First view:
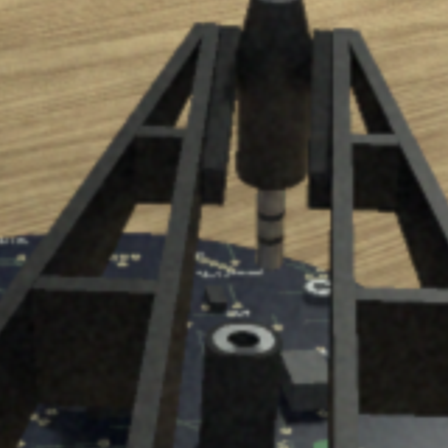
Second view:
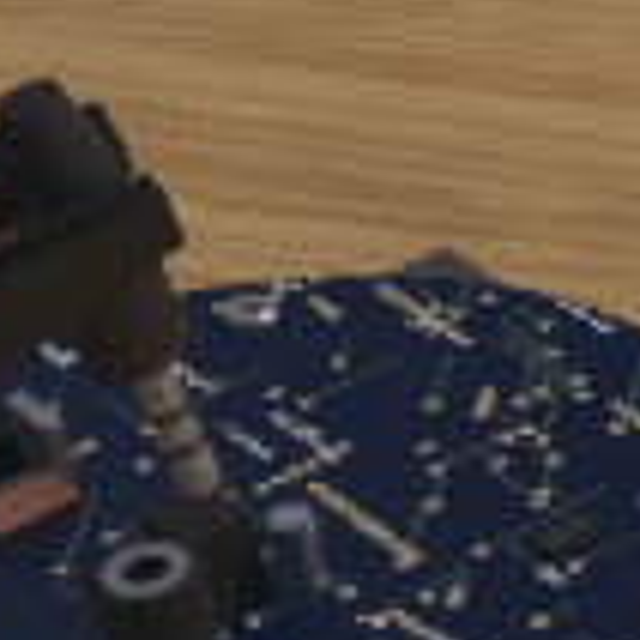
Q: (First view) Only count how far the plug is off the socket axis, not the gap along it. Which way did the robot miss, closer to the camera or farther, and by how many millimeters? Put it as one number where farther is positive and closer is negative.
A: +5.7 mm

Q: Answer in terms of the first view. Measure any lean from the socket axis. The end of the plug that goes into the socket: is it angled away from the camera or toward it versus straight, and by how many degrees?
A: Away from the camera, 10°

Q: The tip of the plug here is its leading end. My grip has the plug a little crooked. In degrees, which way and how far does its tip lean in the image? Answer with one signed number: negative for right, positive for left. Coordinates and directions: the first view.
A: -2°

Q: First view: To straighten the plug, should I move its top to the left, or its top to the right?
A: Top to the right

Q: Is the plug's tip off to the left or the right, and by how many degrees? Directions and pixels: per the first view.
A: The right, 2°

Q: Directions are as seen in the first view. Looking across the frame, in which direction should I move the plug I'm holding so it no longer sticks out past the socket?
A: To the left.
